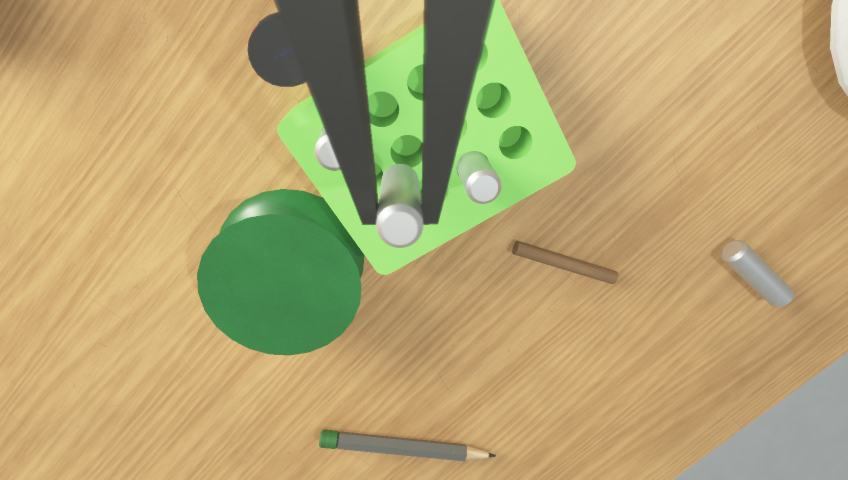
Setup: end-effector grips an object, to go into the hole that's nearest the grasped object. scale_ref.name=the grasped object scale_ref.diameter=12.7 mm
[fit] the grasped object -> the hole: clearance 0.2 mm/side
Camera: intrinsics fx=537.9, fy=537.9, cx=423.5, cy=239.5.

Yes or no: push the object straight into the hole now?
No. Move the object 4.0 mm to the right and 2.7 mm toward the viewer. Then guide it straight in.
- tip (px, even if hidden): [400, 180]
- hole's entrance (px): [407, 151]
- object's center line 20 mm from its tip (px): [400, 199]
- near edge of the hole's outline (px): [405, 134]
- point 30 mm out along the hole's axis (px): [411, 175]
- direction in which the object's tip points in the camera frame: [-0.04, -0.39, 0.92]
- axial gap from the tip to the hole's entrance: 25.8 mm
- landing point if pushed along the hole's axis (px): [398, 159]
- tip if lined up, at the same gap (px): [410, 171]
